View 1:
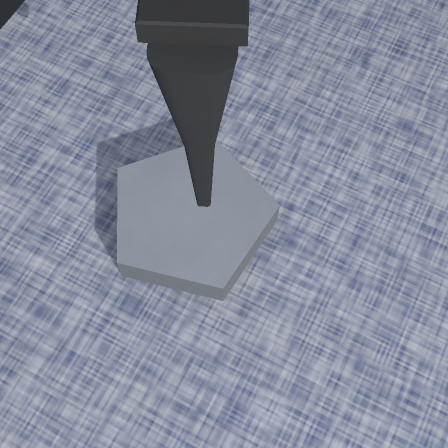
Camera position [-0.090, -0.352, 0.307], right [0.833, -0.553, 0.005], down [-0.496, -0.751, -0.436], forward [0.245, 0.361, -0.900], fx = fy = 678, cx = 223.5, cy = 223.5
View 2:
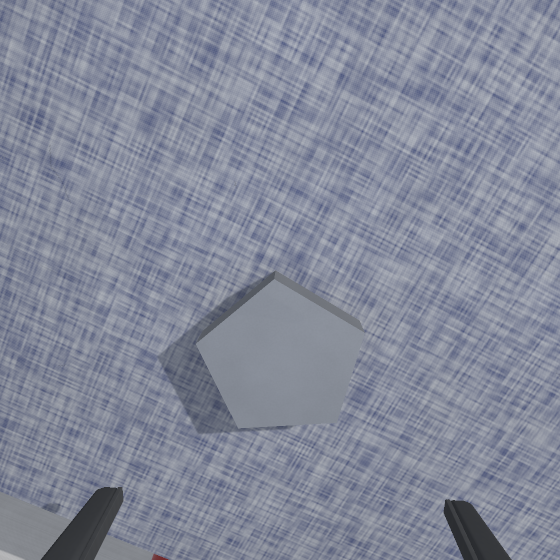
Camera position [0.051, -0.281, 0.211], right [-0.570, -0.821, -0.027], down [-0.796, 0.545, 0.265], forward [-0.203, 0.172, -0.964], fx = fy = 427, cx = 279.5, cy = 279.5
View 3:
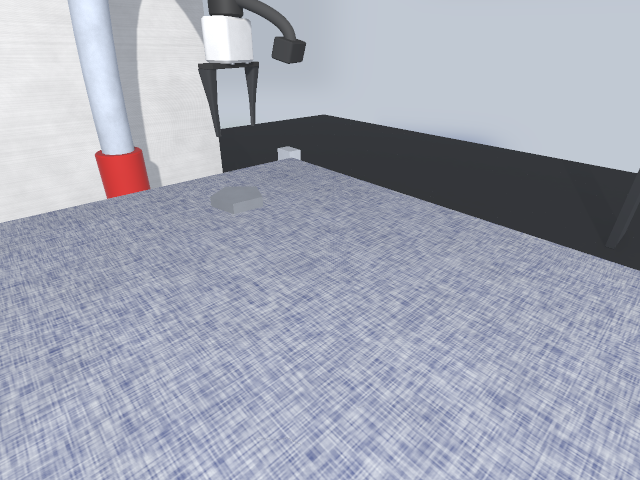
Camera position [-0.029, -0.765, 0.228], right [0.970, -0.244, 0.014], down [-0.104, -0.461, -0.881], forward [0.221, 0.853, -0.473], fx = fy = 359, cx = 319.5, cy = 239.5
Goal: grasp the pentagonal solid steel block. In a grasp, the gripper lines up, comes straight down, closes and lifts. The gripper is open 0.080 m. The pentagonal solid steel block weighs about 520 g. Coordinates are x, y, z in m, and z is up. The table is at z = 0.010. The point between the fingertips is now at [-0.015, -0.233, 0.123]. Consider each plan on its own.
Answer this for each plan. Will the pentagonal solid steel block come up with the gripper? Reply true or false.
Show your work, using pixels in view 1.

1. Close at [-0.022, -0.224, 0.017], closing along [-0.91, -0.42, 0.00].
Open fingertips: [143, 283] and [234, 155]
Their height above the table: 0.007 m
Way in: clear.
The fingers overlap it by 0.009 m from their tips.
Width at the pads: 0.072 m
Once gripped, the pads press on it about 20° from head-on.
Weight: about 520 g
Center of mass: [191, 217], 0.001 m horizontally from the middle of where it's gripped
The pads can hold that.
Answer: true

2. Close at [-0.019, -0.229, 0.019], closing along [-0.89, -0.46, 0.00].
Open fingertips: [156, 289] and [241, 156]
Their height above the table: 0.009 m
Way in: clear.
The fingers overlap it by 0.007 m from their tips.
Width at the pads: 0.068 m
Once gripped, the pads press on it about 20° from head-on.
Weight: about 520 g
Center of mass: [191, 217], 0.005 m horizontally from the middle of where it's gripped
The pads can hold that.
Answer: true

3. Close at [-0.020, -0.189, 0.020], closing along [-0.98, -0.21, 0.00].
Open fingertips: [94, 211] and [212, 111]
Their height above the table: 0.010 m
Way in: clear.
The fingers overlap it by 0.006 m from their tips.
They only catch its edge, so the first finger pushes it aside.
Answer: false

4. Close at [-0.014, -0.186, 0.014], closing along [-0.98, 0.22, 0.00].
Open fingertips: [86, 180] and [236, 132]
Their height above the table: 0.004 m
Way in: clear.
Between the pads: nothing. They close 0.004 m to the side of it.
Answer: false

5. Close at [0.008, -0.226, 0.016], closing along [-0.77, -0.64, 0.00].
Open fingertips: [221, 262] and [266, 125]
Their height above the table: 0.006 m
Way in: a finger hits the pentagonal solid steel block at [217, 253].
Answer: false

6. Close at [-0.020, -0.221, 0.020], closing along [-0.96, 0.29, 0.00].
Open fingertips: [107, 229] and [269, 186]
Their height above the table: 0.010 m
Way in: clear.
The fingers overlap it by 0.006 m from their tips.
Width at the pads: 0.069 m
Once gripped, the pads press on it about 20° from head-on.
Weight: about 520 g
Center of mass: [191, 217], 0.004 m horizontally from the middle of where it's gripped
The pads can hold that.
Answer: true
